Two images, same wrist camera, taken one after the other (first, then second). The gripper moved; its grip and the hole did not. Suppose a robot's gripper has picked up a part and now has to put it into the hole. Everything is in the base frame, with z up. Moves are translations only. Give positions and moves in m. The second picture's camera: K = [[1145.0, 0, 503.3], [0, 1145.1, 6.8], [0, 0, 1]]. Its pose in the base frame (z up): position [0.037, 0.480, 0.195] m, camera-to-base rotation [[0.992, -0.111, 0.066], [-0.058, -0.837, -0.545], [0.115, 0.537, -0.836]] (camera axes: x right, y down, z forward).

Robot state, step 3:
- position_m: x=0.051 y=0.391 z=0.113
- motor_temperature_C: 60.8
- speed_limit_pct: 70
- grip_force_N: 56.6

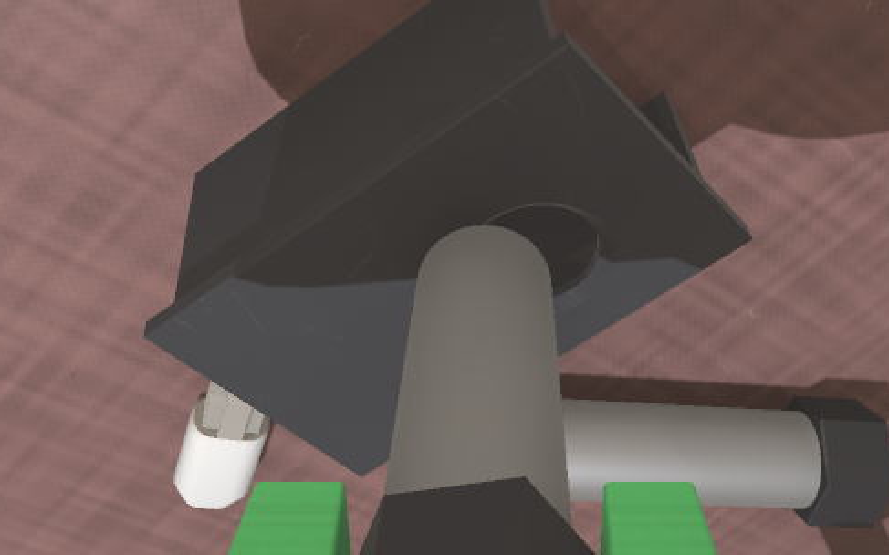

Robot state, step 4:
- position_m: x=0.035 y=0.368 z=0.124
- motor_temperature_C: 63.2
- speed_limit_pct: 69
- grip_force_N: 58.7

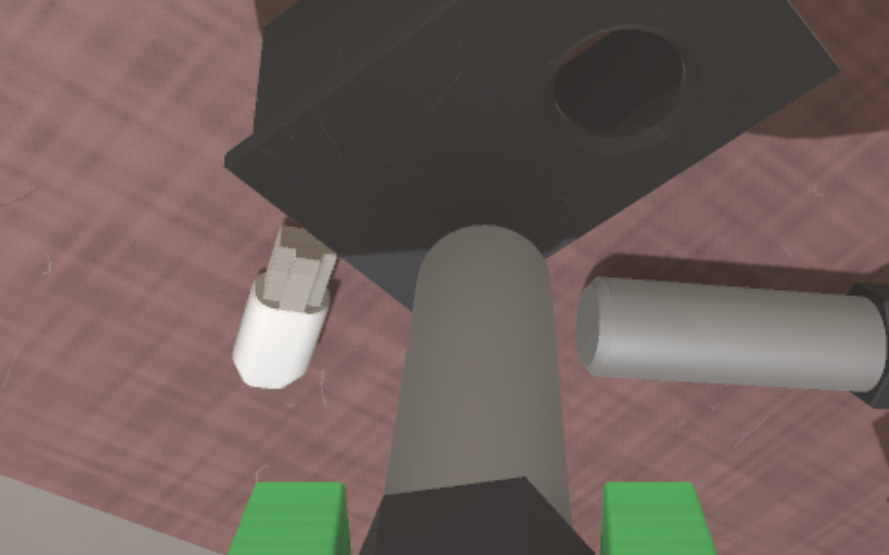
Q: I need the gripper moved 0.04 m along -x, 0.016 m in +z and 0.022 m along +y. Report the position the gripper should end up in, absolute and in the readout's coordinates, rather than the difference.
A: x=-0.005 y=0.390 z=0.140
